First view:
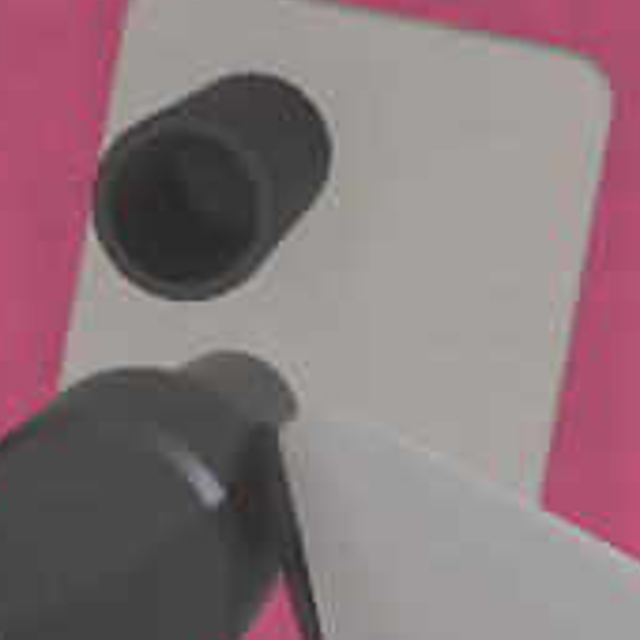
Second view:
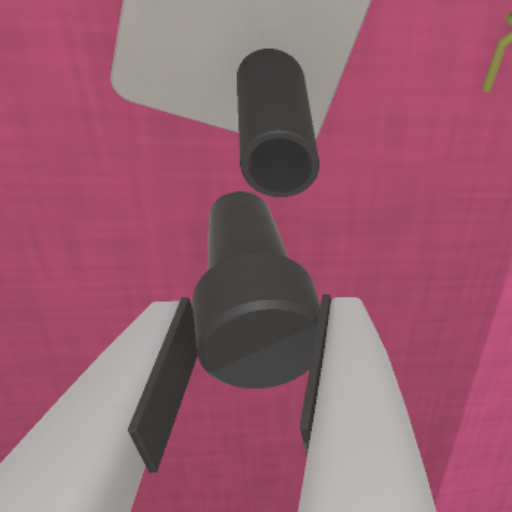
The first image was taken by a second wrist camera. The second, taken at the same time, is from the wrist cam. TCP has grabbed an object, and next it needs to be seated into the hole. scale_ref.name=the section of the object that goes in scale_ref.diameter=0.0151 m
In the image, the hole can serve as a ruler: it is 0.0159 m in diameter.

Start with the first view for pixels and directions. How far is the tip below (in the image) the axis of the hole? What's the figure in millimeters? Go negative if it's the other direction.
11.7
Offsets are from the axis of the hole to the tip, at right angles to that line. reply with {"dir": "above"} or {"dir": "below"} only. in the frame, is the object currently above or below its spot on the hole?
{"dir": "below"}
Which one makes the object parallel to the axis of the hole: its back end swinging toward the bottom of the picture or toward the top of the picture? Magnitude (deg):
up, 1°
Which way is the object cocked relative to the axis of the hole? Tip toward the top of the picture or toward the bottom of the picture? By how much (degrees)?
up, 1°
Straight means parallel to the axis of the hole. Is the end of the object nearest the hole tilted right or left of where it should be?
right
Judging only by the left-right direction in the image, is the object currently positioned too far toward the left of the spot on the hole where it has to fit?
No
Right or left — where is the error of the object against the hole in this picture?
Right
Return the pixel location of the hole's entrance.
[183, 207]
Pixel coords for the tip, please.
[231, 420]
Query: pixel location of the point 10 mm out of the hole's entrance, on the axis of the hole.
[163, 223]
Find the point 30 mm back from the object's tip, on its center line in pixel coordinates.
[123, 537]
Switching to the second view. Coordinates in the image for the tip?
[240, 216]
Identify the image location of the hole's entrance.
[280, 166]
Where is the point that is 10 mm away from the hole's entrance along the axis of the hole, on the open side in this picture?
[283, 189]
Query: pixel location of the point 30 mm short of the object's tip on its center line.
[259, 322]
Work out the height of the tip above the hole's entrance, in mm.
37.5 mm
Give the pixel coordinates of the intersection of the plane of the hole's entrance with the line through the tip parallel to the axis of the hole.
[236, 118]
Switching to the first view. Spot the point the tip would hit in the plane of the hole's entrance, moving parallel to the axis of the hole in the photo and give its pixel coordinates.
[294, 326]
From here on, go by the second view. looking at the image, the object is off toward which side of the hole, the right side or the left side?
the left side
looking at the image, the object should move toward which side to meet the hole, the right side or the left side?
the right side
